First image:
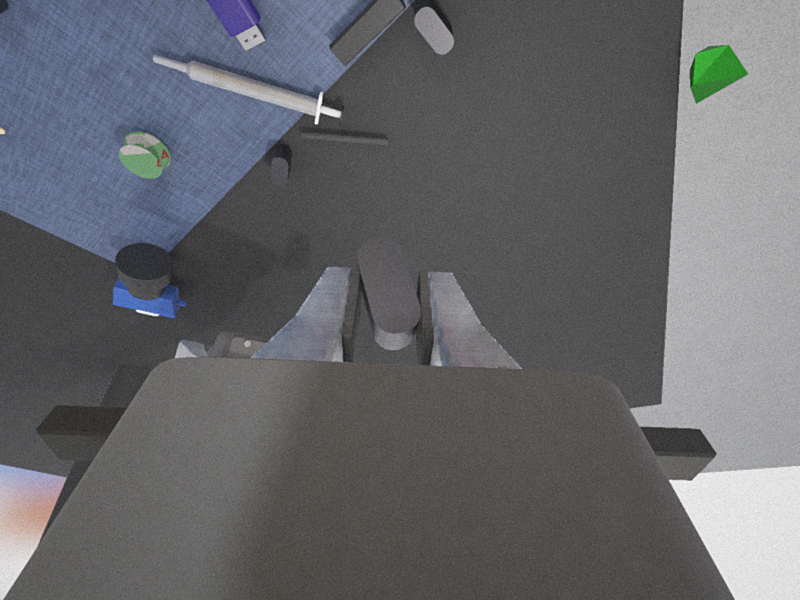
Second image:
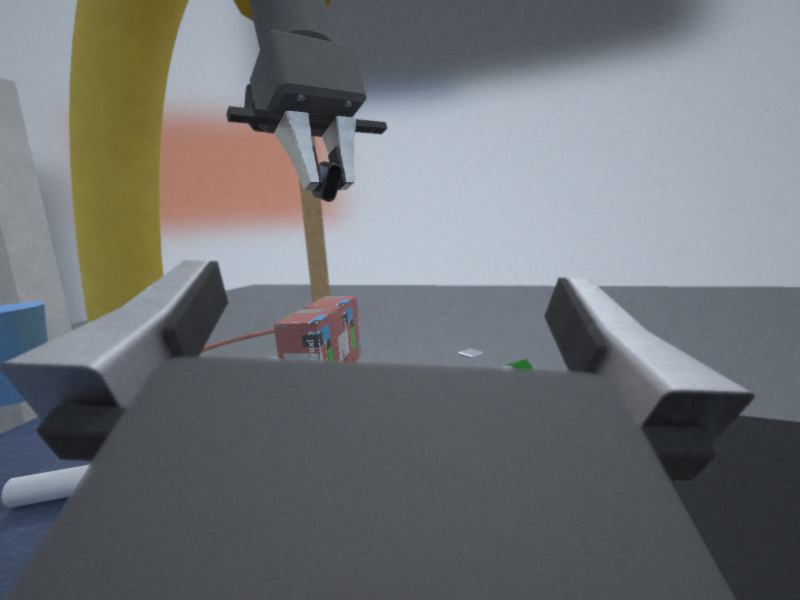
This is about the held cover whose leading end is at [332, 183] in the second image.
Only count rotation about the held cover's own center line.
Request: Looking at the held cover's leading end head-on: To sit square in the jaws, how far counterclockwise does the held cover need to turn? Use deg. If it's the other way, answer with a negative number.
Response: +17

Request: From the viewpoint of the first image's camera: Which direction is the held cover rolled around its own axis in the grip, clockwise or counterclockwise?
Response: counterclockwise

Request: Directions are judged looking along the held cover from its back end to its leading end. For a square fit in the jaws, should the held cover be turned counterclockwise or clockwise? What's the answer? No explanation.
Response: clockwise
